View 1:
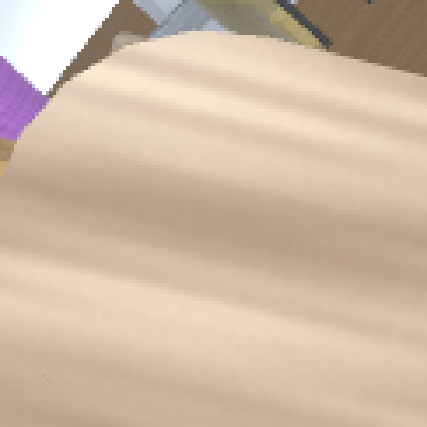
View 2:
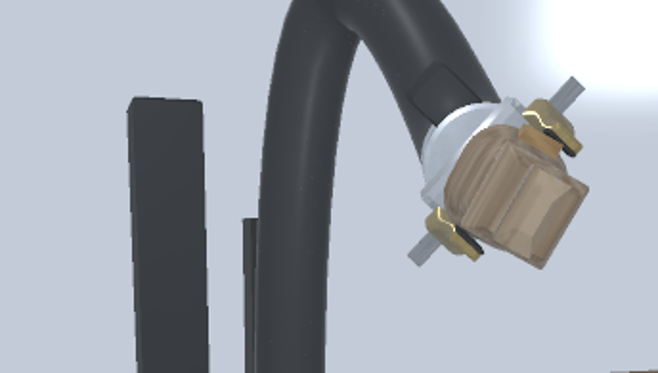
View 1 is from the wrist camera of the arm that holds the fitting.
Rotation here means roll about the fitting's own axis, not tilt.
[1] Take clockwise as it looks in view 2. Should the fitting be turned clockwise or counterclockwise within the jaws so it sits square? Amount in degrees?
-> Clockwise, 14 degrees

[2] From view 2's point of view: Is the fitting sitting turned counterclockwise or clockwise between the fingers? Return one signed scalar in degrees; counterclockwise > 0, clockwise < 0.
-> 14

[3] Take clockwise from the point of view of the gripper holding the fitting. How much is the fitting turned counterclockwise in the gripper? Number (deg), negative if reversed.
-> -14
